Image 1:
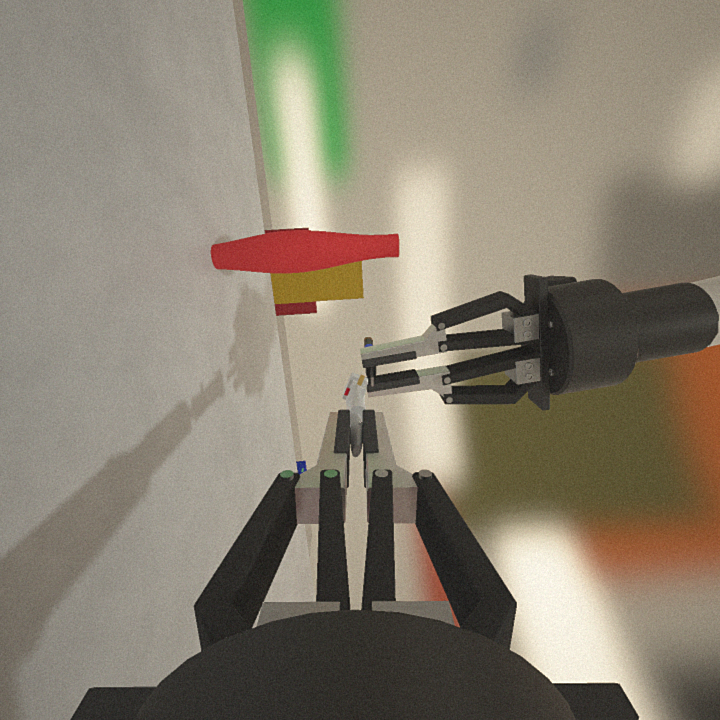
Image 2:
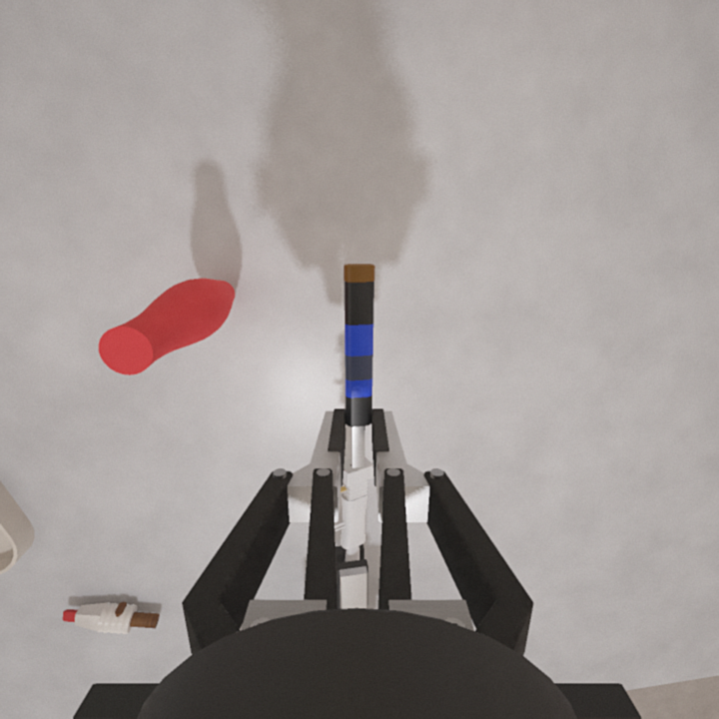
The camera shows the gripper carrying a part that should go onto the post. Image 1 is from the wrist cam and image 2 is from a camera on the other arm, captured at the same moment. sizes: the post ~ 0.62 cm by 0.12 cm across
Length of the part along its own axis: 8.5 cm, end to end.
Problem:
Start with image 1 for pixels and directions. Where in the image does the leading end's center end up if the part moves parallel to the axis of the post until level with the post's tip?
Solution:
(355, 382)
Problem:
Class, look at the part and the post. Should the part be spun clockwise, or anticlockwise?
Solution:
anticlockwise
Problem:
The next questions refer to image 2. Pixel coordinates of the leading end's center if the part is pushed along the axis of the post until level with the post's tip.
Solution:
(355, 453)
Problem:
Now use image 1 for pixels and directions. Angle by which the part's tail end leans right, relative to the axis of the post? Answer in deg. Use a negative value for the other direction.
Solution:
+1
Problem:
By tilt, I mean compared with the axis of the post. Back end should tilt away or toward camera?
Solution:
away
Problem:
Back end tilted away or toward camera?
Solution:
toward
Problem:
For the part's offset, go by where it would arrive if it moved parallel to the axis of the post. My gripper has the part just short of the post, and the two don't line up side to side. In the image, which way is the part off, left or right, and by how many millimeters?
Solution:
Left, 11.4 mm
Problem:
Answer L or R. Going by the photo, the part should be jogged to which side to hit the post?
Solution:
R
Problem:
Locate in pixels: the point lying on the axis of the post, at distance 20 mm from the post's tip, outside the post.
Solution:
(373, 393)
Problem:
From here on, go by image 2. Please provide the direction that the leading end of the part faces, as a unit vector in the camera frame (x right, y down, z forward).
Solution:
[0.03, -0.95, -0.31]
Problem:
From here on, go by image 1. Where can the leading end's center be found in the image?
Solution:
(355, 386)
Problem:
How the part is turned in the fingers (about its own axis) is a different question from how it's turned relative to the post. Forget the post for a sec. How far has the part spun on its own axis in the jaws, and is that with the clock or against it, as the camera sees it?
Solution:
22 degrees with the clock
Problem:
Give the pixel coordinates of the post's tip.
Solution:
(372, 381)
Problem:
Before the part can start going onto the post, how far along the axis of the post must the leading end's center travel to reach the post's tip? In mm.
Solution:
6.1 mm
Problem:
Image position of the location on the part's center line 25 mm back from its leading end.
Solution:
(355, 400)
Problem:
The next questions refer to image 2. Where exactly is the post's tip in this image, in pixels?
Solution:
(358, 466)
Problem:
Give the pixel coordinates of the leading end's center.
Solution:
(355, 463)
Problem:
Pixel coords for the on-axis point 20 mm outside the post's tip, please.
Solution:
(358, 499)
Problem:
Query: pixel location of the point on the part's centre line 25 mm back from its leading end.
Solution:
(354, 503)
